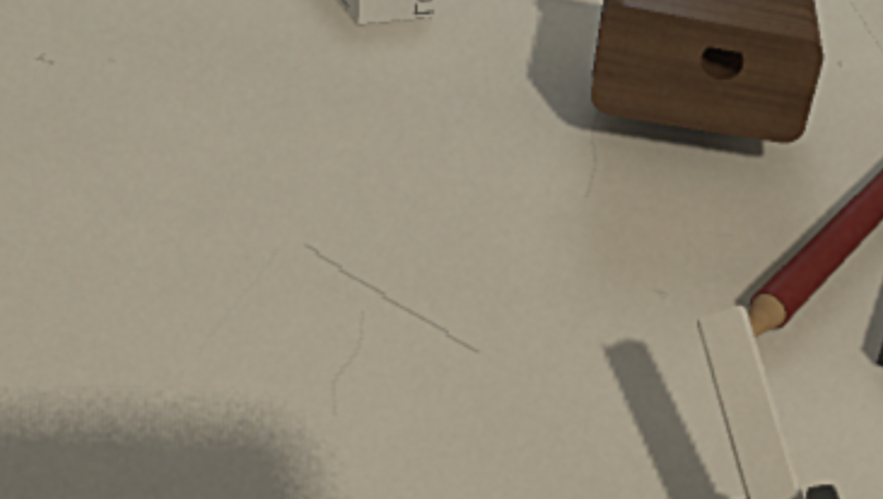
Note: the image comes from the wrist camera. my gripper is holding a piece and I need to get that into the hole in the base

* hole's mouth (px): (722, 61)
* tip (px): (721, 318)
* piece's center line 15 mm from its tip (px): (746, 402)
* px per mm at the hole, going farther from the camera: 4.2
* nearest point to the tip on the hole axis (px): (728, 319)
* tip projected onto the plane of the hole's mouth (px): (717, 60)

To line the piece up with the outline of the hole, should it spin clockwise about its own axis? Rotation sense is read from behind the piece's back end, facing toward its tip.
yes

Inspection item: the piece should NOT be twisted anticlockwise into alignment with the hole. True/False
True

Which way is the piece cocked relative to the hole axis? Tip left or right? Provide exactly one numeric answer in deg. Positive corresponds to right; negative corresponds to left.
-13

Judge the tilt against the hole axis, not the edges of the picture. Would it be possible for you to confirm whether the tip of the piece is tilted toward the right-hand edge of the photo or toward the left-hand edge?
It is tilted toward the left-hand edge.

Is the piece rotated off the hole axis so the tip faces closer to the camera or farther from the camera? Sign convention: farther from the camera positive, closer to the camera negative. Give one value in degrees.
-21

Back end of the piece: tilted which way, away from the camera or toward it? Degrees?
Away from the camera, 21°

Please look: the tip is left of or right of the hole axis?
left
